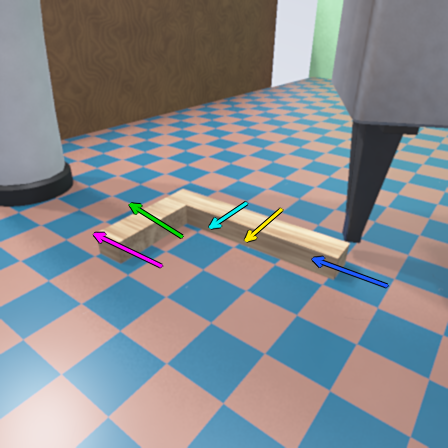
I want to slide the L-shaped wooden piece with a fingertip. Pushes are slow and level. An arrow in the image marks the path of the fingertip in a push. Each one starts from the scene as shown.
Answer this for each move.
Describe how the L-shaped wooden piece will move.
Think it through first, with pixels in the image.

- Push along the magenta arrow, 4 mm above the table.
Center of mass: [214, 227]
Path: [160, 265] to [95, 234]
Looking along the push, its line passes 60 mm left of the center of mass.
Pushing on the left turns it clockwise.
Answer: It slides, and turns clockwise by about 25° (seen from above).

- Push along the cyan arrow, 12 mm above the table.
Center of mass: [214, 227]
Path: [245, 203] to [210, 226]
Looking along the push, its line passes 1 mm right of the center of mass.
That leaves almost no lever to turn it.
Answer: It slides along with almost no turn.

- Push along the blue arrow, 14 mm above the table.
Center of mass: [214, 227]
Path: [386, 285] to [314, 259]
The line of the push goes through the center of mass.
That leaves almost no lever to turn it.
Answer: It slides along with almost no turn.
